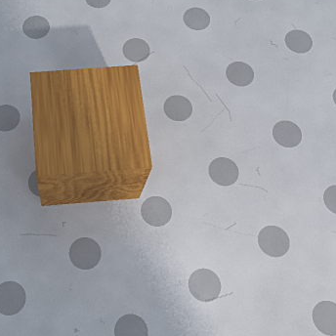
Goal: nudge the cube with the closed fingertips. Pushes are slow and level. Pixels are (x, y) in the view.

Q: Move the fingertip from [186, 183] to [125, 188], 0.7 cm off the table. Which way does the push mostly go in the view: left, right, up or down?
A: left

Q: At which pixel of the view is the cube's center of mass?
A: [87, 138]

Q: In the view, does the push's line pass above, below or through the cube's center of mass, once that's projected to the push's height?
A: Below it

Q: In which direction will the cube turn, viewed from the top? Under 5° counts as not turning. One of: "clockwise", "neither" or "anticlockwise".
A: clockwise
